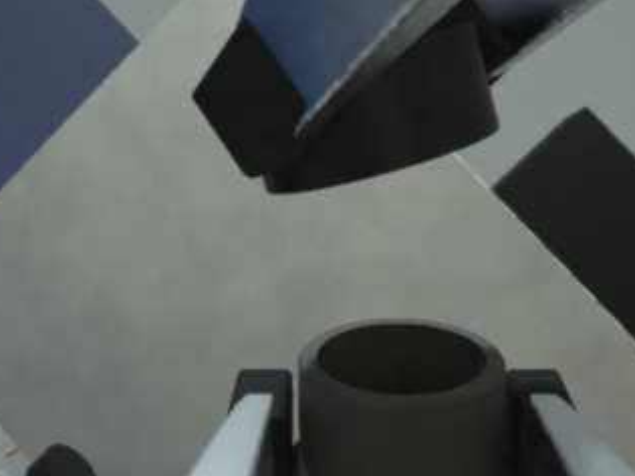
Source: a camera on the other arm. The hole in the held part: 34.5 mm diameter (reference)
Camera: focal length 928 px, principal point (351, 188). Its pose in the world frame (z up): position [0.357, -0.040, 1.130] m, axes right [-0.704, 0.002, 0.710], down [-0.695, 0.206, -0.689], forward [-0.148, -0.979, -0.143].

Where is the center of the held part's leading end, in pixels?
(382, 159)
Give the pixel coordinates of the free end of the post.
(401, 355)
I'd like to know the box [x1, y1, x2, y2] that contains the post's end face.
[302, 318, 501, 401]
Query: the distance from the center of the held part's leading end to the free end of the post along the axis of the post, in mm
32
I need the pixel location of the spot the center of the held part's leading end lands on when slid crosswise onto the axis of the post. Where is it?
(403, 167)
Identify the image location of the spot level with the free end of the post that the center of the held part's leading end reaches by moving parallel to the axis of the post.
(380, 340)
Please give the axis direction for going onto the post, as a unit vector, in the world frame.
[-0.71, -0.04, -0.70]
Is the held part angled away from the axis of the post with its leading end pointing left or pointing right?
Right
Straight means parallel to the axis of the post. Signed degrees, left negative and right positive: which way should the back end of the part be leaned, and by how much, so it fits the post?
+16°
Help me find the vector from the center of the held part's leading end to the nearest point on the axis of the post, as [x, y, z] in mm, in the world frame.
[-2.4, 6.1, 2.1]
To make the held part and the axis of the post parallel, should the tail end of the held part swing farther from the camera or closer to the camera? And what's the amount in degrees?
5 degrees closer
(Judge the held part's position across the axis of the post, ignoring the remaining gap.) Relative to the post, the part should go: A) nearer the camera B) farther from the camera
A
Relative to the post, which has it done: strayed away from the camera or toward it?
away
